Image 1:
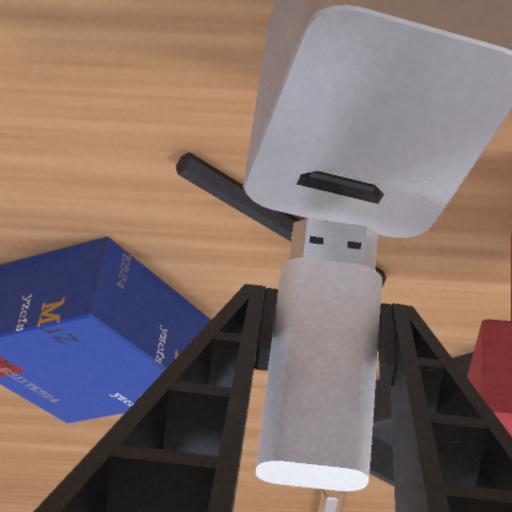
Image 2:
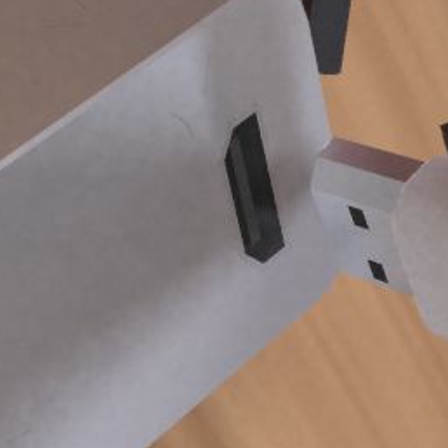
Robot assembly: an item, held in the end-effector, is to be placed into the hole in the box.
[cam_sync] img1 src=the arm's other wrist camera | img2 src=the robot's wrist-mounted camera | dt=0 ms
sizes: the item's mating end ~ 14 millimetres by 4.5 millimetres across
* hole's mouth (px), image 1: [342, 185]
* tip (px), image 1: [335, 228]
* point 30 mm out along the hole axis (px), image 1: [326, 343]
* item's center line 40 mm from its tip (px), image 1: [314, 454]
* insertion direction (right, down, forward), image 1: [0.06, -0.84, 0.53]
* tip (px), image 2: [338, 213]
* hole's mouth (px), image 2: [252, 193]
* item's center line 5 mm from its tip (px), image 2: [391, 230]
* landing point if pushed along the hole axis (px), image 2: [260, 188]
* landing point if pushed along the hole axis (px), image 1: [339, 189]

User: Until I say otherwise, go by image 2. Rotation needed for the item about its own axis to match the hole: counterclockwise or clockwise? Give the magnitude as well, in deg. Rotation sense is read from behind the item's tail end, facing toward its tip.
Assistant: clockwise, 10 deg

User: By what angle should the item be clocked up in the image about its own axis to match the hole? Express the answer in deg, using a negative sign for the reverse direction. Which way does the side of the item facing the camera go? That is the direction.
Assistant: +10

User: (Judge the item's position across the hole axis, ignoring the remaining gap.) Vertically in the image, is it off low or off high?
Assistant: High

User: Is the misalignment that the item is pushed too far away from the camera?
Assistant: Yes

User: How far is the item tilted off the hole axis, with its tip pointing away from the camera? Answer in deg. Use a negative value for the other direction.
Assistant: 0

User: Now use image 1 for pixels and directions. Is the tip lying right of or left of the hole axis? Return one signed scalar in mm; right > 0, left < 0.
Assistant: -0.3
